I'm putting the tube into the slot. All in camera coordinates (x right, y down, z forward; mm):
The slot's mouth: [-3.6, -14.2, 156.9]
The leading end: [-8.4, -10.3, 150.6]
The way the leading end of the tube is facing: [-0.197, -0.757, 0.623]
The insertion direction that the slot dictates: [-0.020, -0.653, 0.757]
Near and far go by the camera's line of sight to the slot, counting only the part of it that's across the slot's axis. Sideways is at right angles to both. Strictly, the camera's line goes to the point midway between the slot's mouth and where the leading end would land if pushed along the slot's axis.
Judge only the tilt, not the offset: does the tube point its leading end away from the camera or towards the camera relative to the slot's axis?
Towards

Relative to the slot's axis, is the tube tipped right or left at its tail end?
Right

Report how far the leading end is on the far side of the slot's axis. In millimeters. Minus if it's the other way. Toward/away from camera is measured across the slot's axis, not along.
-0.9

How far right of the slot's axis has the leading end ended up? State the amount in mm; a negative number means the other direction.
-5.0
